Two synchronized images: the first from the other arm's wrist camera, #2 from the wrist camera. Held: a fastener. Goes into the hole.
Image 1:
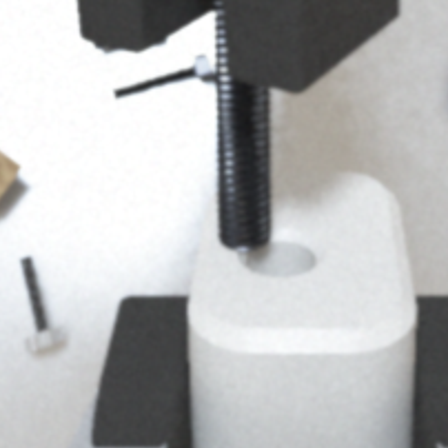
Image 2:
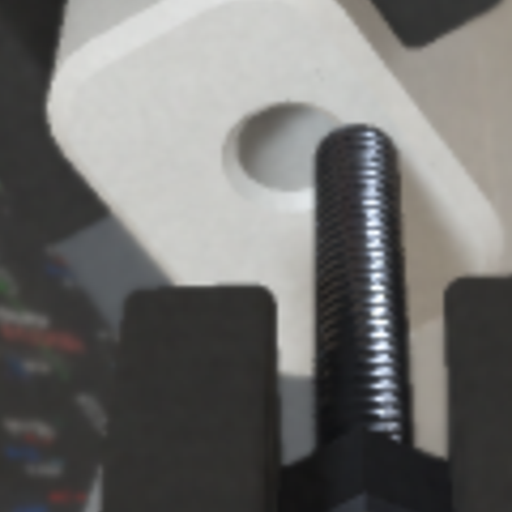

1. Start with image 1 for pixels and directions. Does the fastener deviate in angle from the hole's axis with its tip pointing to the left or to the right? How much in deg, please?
0.0 degrees
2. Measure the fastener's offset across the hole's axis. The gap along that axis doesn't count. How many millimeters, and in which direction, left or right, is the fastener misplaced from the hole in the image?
3.8 mm, left
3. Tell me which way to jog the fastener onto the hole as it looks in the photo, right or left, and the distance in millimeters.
Right, 3.8 millimeters
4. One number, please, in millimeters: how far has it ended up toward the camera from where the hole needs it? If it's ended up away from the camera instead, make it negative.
-2.5 mm
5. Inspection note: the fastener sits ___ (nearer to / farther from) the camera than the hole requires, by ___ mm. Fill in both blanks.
Farther from, 2.5 mm
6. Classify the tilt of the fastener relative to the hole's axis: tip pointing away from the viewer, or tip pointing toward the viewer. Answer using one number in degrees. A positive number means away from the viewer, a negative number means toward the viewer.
0.0
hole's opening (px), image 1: (281, 251)
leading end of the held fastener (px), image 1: (244, 238)
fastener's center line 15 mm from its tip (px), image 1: (242, 109)
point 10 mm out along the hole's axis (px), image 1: (280, 165)
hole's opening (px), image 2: (289, 157)
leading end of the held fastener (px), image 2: (356, 156)
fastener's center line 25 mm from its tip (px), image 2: (364, 438)
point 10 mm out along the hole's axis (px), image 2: (287, 258)
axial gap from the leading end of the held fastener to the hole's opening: 0.1 mm
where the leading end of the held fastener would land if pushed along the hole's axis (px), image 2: (356, 155)
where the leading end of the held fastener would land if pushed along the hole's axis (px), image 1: (244, 239)
